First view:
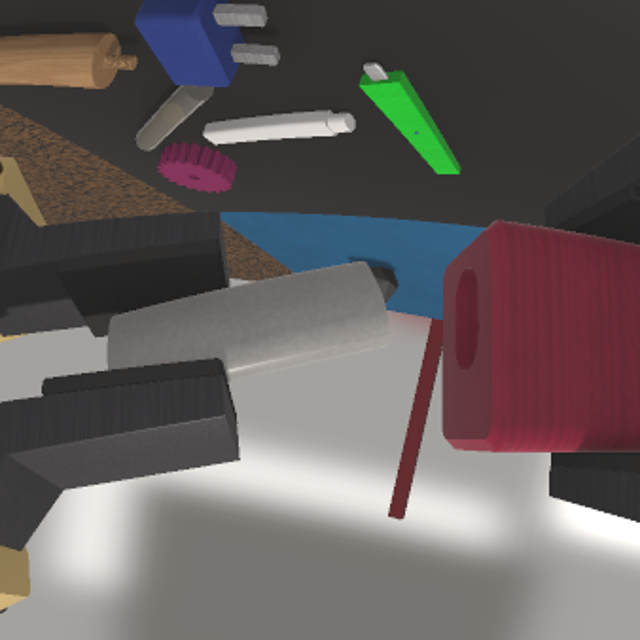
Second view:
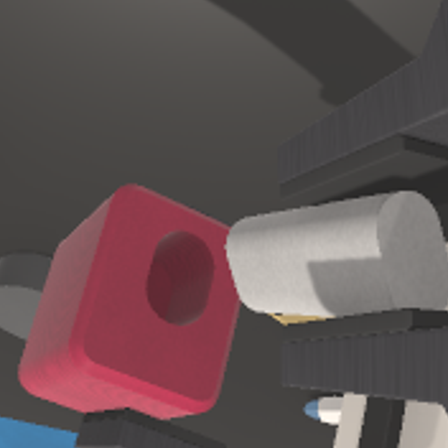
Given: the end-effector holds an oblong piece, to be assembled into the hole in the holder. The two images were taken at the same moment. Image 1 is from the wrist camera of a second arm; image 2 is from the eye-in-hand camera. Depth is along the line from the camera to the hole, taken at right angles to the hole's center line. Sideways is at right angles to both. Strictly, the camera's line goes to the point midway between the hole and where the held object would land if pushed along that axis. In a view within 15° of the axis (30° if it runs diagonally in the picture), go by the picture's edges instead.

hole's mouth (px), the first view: [466, 319]
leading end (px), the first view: [374, 303]
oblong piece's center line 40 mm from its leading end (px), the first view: [123, 359]
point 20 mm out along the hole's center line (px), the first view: [351, 311]
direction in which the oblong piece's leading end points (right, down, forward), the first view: [0.95, -0.23, 0.22]
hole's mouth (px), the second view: [181, 277]
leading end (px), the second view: [258, 264]
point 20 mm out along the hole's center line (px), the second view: [236, 247]
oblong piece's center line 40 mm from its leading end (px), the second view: [412, 257]
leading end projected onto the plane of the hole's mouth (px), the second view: [209, 288]
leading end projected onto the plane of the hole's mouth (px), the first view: [477, 310]
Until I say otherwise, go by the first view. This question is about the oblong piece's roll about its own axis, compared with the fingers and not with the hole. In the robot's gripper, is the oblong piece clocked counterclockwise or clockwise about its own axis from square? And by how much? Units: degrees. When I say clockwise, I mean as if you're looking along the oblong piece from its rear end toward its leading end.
counterclockwise, 21°
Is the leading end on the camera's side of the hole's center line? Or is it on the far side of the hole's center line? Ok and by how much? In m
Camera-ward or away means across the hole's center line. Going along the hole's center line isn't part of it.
camera's side, 0.0058 m
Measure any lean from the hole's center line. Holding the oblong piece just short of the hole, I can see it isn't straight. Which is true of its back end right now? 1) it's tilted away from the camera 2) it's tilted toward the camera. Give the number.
2
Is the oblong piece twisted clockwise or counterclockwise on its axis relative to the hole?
counterclockwise
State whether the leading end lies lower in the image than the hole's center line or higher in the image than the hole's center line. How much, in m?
higher, 0.0016 m
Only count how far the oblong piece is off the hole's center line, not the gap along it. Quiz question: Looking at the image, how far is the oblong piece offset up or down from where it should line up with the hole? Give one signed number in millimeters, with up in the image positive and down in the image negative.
+1.6 mm
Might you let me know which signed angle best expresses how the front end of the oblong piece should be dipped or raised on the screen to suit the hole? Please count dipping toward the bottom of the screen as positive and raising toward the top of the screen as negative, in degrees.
+14°
